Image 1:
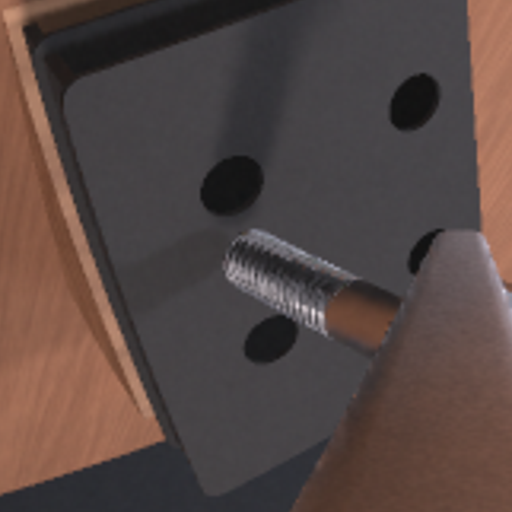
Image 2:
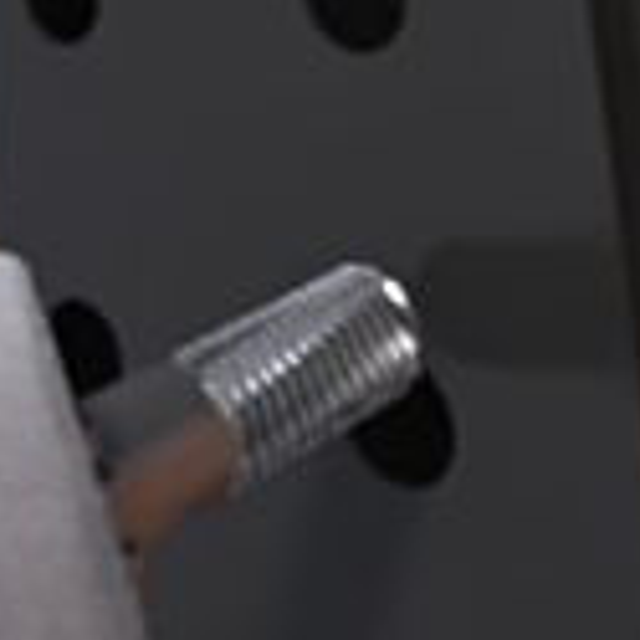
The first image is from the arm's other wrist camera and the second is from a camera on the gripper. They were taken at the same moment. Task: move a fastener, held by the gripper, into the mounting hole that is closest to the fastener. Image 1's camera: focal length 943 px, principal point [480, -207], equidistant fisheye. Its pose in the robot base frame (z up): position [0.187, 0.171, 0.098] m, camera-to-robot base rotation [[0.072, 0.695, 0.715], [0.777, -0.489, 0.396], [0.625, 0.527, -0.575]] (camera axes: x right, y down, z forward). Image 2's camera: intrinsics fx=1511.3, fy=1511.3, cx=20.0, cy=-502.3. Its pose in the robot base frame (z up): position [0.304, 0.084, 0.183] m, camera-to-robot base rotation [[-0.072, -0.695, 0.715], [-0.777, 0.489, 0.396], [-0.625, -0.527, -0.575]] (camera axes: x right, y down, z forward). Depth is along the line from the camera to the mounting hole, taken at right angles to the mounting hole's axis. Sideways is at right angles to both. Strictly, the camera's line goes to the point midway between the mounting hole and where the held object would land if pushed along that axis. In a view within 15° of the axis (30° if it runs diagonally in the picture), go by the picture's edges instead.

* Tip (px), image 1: [247, 257]
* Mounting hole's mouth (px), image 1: [232, 186]
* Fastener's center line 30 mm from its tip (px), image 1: [363, 317]
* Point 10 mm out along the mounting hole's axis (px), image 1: [259, 213]
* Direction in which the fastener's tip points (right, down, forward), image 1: [-0.78, 0.00, 0.63]
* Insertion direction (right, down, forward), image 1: [-0.66, -0.16, 0.74]
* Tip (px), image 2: [377, 326]
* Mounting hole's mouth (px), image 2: [396, 419]
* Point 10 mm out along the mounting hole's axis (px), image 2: [348, 447]
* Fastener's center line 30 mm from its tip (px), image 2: [164, 442]
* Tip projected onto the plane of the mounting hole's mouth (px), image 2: [412, 309]
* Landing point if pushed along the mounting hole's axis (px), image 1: [228, 236]

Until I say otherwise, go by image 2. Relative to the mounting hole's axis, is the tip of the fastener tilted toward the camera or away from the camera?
Toward

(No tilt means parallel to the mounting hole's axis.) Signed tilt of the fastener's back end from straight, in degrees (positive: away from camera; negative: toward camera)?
+13°

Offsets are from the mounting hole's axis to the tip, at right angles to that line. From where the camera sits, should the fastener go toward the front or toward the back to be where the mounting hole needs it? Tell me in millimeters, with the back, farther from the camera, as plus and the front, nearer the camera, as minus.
+8.0 mm

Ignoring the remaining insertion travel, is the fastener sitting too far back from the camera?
No.

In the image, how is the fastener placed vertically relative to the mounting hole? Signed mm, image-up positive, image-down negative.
+7.8 mm

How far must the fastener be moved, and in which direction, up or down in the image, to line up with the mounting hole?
7.8 mm down

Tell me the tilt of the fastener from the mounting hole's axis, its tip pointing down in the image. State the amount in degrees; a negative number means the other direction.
-1
